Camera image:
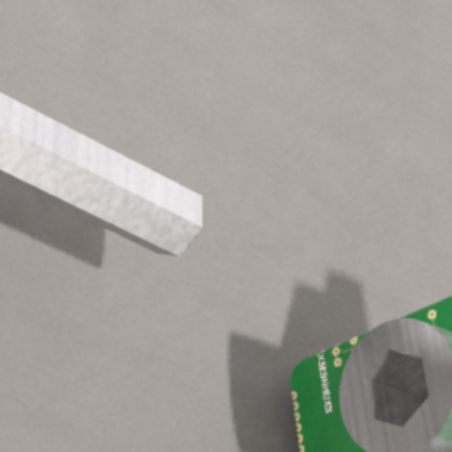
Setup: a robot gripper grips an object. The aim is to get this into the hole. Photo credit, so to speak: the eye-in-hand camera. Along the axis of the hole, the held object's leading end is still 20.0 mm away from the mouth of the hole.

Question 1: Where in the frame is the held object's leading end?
[182, 226]
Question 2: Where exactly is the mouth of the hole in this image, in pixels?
[395, 387]
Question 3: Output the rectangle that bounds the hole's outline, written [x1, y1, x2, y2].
[364, 349, 428, 426]
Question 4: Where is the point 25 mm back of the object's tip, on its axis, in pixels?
[21, 146]
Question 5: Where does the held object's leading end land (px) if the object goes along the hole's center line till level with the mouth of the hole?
[297, 266]
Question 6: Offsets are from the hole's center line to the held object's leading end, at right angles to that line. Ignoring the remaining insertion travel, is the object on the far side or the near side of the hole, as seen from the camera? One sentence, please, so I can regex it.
It is on the far side.
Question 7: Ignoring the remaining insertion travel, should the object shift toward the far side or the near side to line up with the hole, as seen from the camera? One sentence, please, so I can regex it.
It should shift toward the near side.
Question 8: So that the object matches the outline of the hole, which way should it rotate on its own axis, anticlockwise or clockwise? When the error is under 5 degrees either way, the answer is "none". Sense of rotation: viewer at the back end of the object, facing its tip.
none
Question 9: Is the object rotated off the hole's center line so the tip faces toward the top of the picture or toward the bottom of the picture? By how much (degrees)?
Down, 6 degrees
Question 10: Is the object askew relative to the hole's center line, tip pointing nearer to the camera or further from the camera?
Nearer
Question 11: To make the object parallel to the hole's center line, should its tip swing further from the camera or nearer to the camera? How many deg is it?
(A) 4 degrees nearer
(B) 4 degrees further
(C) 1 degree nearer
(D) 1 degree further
B
